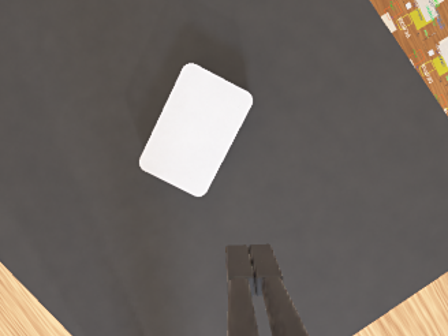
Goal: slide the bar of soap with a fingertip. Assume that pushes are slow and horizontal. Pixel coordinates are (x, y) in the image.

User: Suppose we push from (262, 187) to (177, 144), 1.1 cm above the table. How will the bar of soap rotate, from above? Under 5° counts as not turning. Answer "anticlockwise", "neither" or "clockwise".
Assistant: clockwise
